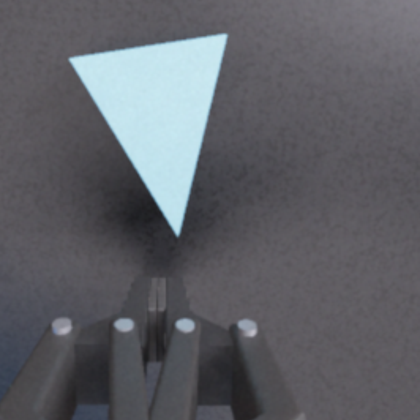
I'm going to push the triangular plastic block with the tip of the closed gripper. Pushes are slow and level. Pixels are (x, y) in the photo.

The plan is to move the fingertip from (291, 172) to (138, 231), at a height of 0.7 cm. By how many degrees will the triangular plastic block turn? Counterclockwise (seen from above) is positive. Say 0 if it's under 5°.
-30
